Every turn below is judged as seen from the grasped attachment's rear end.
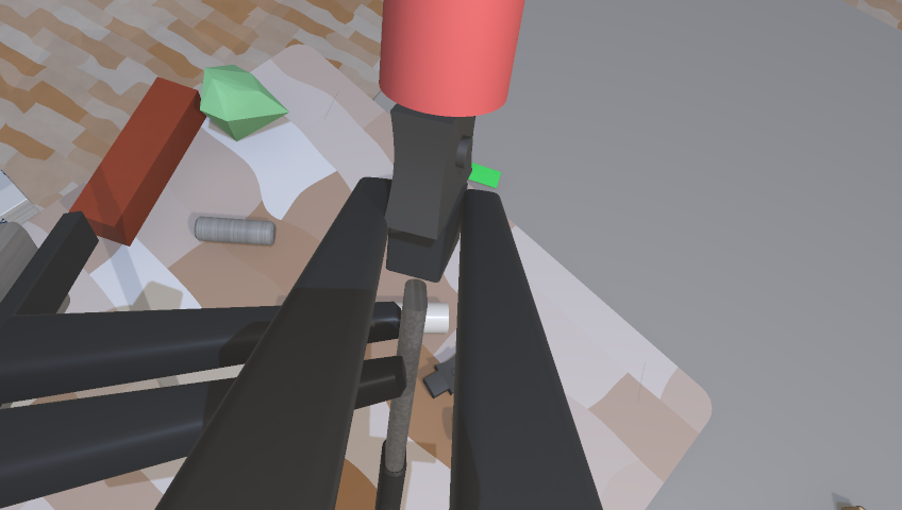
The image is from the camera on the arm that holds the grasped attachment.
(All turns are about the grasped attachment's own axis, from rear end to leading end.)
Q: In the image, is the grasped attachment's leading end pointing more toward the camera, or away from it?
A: Away
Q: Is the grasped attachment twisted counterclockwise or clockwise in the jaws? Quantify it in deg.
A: Clockwise, 13 degrees
